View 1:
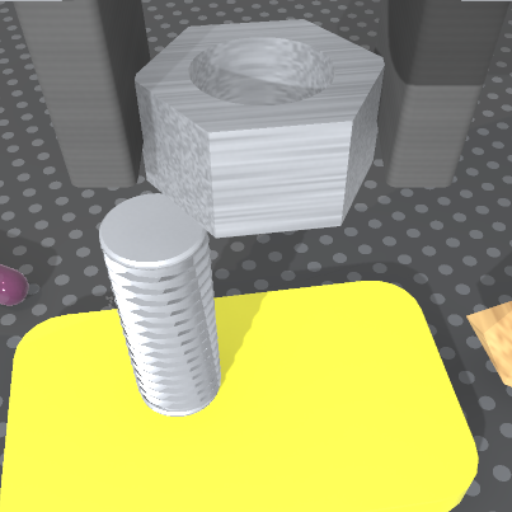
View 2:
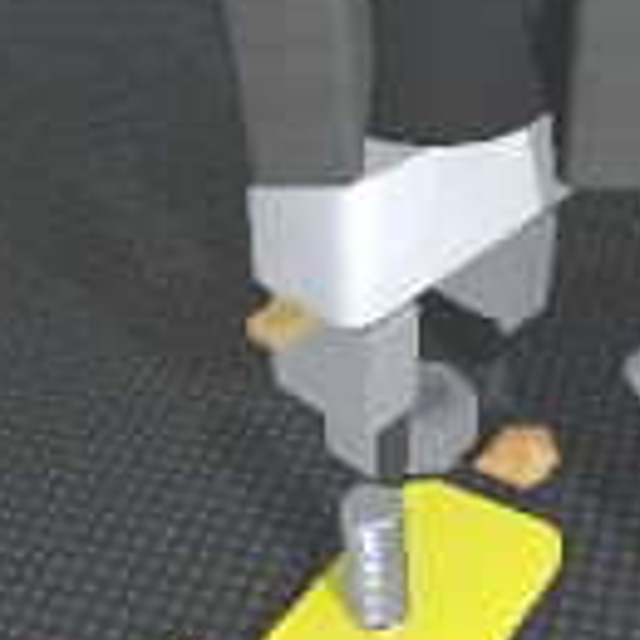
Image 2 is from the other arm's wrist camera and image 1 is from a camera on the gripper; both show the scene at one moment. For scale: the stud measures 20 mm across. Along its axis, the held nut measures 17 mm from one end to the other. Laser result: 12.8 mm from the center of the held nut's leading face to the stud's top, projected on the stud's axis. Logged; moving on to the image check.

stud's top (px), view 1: (152, 226)
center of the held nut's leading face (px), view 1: (262, 171)
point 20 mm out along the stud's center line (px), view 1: (135, 128)
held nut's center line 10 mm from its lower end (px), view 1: (262, 114)
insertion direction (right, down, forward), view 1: [0.00, 0.61, 0.79]
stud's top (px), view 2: (372, 503)
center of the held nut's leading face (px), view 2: (416, 439)
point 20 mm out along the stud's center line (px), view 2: (368, 453)
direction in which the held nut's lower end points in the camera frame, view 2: [0.06, 0.77, 0.63]
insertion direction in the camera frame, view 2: [0.01, 0.74, 0.67]
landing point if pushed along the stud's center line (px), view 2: (417, 470)
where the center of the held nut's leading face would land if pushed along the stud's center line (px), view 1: (262, 231)

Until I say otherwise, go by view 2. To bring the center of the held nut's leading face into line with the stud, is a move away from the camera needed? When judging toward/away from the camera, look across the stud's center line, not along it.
no

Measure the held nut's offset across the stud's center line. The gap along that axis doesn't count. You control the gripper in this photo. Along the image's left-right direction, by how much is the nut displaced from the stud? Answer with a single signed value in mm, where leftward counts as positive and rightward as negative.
-14.3 mm

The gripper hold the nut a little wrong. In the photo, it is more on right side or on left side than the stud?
Right side

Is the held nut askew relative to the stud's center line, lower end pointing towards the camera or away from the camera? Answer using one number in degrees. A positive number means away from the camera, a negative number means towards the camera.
-3

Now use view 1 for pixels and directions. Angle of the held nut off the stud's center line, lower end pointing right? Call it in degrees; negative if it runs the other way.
0
